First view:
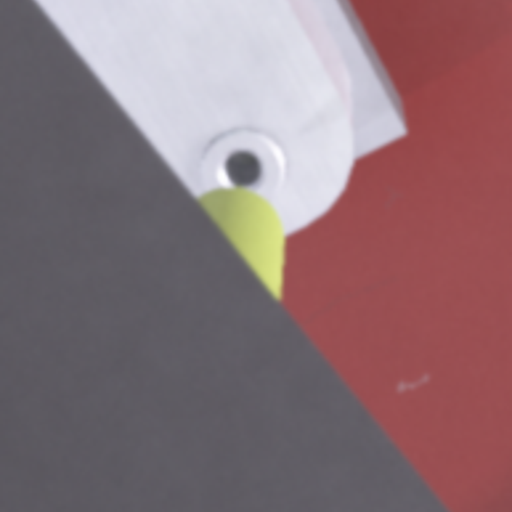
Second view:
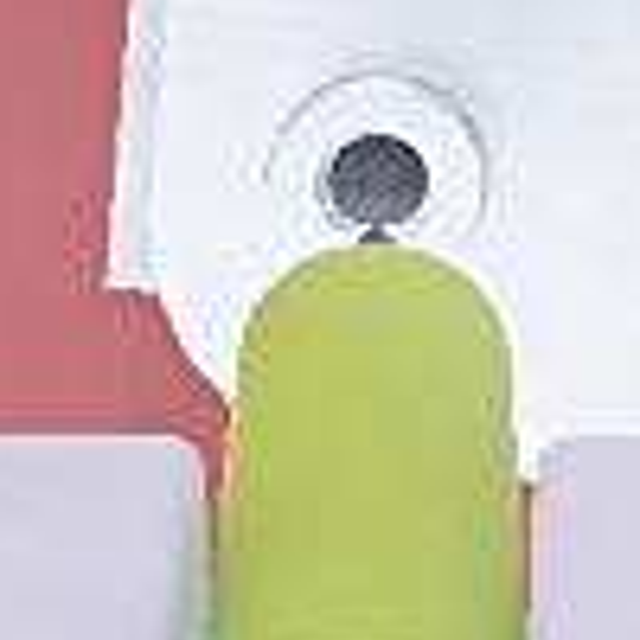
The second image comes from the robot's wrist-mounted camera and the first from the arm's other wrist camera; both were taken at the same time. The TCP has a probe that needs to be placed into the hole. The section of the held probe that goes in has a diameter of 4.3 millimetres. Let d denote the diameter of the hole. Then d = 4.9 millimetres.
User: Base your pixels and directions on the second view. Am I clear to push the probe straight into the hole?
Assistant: Yes. It's lined up and straight, so push it straight in.
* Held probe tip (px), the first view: [239, 187]
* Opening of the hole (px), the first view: [242, 171]
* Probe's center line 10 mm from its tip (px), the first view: [234, 217]
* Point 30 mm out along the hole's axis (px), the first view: [227, 267]
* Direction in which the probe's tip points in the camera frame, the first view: [0.03, -0.37, 0.93]
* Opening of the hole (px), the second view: [378, 186]
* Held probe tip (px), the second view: [377, 230]
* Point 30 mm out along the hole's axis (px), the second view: [371, 467]
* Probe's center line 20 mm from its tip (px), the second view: [373, 418]
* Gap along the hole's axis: 6 mm
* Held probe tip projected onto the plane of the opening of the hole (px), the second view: [378, 183]
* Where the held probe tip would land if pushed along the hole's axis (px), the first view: [241, 171]
